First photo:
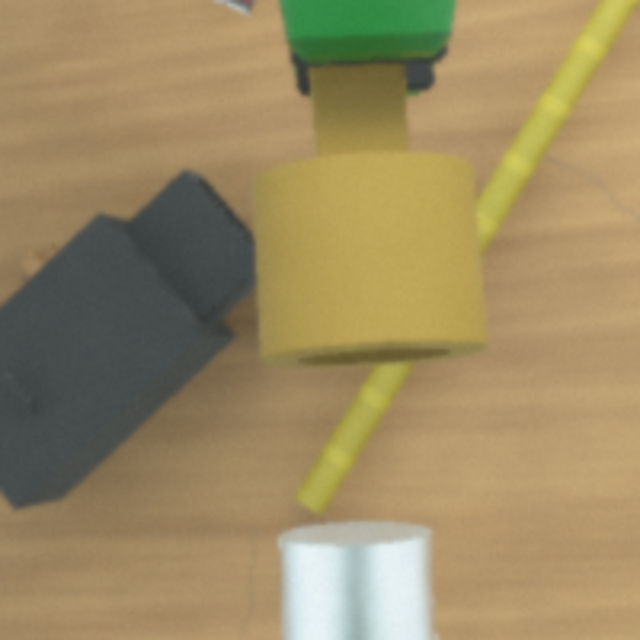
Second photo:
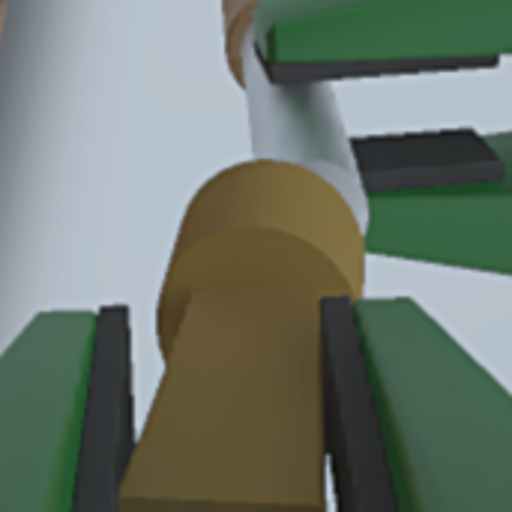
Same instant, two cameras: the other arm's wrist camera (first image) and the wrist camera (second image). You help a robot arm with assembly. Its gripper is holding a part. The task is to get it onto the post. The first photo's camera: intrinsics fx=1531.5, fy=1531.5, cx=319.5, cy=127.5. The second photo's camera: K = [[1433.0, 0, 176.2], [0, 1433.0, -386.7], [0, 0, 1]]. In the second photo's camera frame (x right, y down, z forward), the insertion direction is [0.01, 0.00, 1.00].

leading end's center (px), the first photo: [374, 356]
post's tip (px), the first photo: [355, 533]
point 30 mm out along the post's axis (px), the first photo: [339, 123]
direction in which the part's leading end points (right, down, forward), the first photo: [0.06, 0.97, -0.23]
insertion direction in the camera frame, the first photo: [0.04, 0.99, -0.11]
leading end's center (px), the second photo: [270, 250]
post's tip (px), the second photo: [313, 214]
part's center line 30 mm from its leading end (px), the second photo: [240, 443]
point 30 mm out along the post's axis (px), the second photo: [344, 368]
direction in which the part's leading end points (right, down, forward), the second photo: [0.14, -0.03, 0.99]
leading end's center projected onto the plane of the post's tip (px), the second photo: [264, 196]
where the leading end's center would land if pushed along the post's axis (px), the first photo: [381, 522]
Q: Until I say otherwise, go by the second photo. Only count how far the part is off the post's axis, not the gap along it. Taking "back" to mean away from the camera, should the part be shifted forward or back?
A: back
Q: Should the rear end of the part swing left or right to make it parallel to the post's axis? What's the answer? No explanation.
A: right
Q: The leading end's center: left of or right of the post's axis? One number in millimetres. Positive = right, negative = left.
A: -4.7
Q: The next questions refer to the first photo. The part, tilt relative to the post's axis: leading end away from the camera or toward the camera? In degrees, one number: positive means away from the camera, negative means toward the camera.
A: -7
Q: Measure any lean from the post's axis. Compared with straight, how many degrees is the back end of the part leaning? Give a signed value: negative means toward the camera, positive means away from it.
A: +7°
